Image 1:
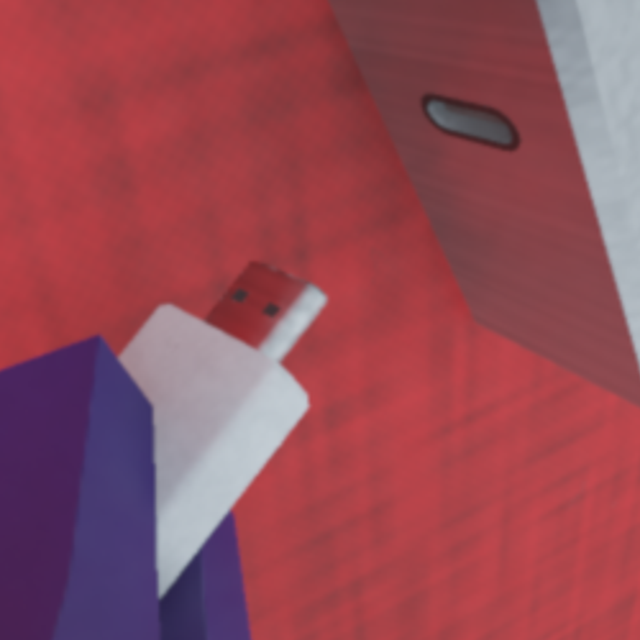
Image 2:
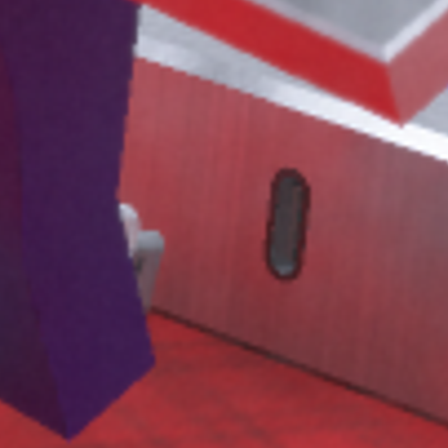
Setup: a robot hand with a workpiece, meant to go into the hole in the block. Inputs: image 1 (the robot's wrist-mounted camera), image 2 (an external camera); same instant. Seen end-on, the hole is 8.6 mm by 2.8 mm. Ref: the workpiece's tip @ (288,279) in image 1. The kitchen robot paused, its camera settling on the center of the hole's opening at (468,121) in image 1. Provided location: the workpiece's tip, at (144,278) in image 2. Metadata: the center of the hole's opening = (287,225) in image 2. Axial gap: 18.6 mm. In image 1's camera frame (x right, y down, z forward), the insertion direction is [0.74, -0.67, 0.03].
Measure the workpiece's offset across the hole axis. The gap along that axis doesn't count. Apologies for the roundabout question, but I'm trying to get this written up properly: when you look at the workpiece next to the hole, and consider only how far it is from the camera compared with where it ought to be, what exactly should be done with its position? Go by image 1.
Move it closer to the camera
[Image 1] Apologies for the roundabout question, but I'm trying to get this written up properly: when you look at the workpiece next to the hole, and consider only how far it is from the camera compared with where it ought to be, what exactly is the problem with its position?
It's too far from the camera
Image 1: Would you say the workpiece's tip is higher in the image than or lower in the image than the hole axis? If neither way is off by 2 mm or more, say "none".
none
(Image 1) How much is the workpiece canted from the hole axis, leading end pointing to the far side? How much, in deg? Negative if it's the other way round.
+3.1
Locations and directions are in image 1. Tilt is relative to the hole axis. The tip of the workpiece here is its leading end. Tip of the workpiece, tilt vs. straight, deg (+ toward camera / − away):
-3.1°
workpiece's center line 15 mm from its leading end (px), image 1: (170,429)
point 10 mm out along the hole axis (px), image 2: (211,247)
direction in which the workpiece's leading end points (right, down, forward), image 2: [0.60, -0.12, 0.79]
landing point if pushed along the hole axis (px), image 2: (287,234)
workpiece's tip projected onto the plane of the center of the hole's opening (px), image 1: (461,121)
